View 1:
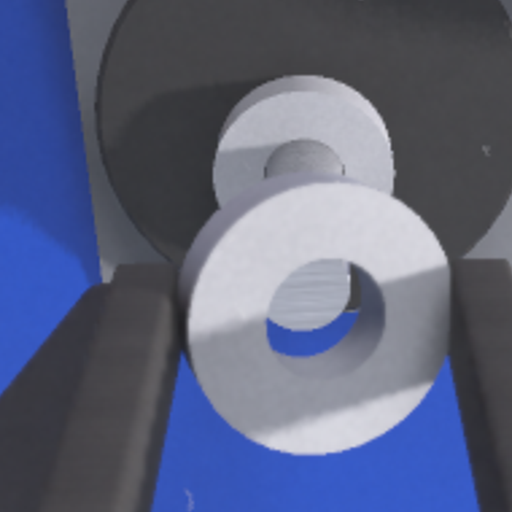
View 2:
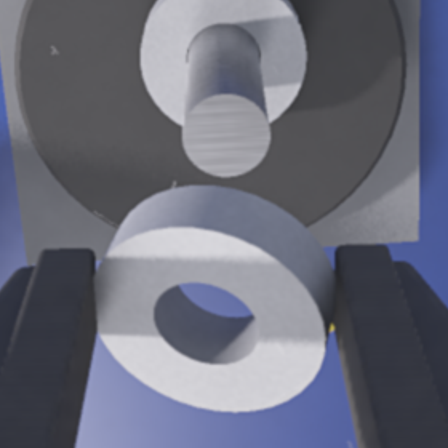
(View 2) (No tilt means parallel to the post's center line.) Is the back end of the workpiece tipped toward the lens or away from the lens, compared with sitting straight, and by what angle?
Away from the lens, 13°
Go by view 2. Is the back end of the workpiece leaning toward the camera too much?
No
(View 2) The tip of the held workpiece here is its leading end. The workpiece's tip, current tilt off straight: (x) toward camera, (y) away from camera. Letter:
x
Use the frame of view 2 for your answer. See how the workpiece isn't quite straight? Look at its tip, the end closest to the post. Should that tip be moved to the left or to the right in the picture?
Left
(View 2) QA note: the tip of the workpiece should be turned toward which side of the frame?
Left
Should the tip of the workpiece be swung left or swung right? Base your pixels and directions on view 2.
It should be swung left.
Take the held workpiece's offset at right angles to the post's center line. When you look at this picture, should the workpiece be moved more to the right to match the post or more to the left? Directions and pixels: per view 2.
right
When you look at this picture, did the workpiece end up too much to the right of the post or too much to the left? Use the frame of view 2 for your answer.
left
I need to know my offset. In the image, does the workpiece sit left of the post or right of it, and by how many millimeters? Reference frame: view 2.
Left of it, 0.7 mm
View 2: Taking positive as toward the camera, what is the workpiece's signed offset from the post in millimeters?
-9.0 mm
